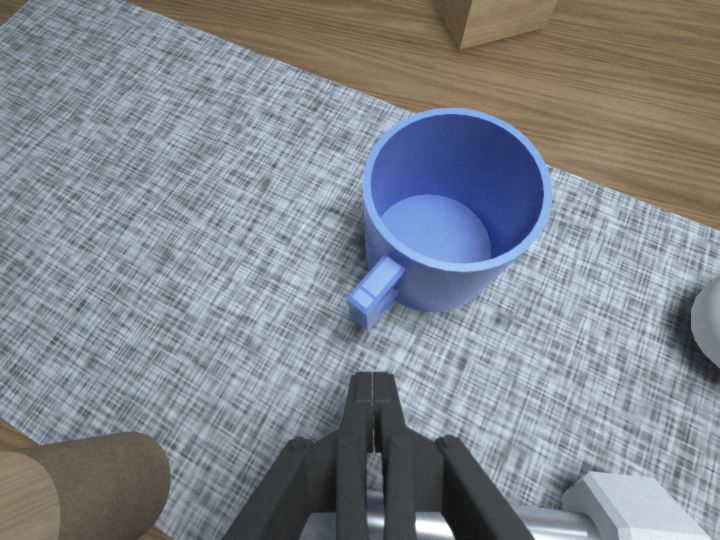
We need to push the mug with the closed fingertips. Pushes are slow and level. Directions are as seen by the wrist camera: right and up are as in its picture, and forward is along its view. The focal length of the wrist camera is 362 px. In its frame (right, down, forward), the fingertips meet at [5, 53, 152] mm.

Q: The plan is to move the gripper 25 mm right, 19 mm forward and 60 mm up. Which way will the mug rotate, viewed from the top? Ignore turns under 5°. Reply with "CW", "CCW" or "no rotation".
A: no rotation

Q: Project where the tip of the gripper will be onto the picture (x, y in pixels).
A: [423, 255]

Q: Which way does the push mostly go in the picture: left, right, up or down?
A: up

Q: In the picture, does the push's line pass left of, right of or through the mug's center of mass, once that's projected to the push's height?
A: Through it

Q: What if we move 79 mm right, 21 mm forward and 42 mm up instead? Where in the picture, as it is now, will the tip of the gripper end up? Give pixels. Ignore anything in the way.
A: [536, 291]

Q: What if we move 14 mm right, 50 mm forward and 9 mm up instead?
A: [395, 349]
